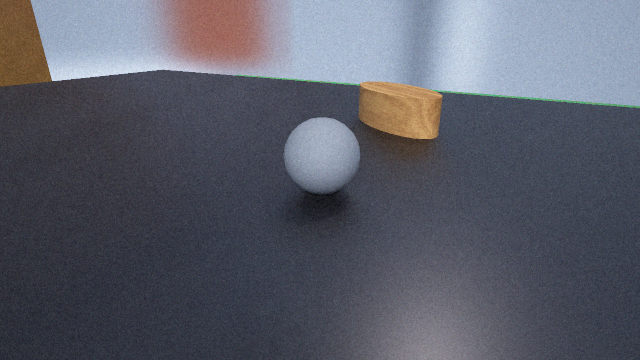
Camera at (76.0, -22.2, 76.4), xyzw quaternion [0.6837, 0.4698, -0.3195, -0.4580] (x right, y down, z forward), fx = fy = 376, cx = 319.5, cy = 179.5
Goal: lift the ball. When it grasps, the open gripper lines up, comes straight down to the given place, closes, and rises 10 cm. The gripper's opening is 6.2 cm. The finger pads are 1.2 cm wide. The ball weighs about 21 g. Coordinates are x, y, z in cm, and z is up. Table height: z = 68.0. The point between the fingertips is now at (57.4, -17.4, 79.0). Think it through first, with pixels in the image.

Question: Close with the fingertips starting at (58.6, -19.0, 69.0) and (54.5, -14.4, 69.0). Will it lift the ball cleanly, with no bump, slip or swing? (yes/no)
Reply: Open fingertips: (258, 186) and (316, 152)
Their height above the table: 1.0 cm
Way in: clear.
The fingers overlap it by 2.4 cm from their tips.
They meet a corner or a slope.
That's too steep for friction to hold.
Answer: no
